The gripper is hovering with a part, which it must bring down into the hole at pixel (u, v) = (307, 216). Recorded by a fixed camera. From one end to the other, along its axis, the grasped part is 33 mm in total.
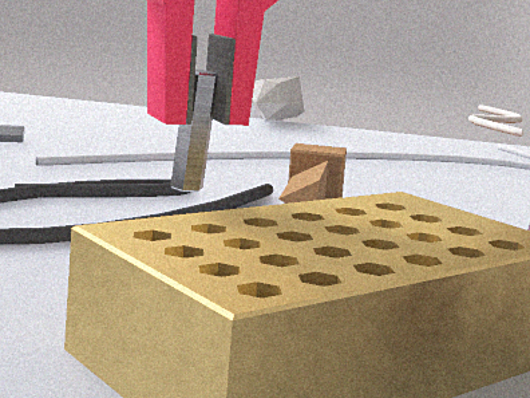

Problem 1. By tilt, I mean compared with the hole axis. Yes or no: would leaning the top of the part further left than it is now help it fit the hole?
yes
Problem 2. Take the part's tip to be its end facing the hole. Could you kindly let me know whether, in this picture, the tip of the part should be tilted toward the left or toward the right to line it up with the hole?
The tip should be tilted toward the right.
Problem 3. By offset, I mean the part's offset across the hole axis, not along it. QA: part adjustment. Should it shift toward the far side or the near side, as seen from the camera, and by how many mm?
Near side, 17.1 mm
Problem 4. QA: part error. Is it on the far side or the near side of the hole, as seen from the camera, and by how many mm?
Far side, 17.1 mm
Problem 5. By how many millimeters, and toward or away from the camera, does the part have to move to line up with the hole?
17.1 mm toward the camera.
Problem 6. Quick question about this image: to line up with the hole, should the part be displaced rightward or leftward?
It should be displaced rightward.
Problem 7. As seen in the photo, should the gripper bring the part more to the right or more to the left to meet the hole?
It should bring it more to the right.
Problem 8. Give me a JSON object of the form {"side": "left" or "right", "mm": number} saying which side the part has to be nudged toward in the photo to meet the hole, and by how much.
{"side": "right", "mm": 33.2}
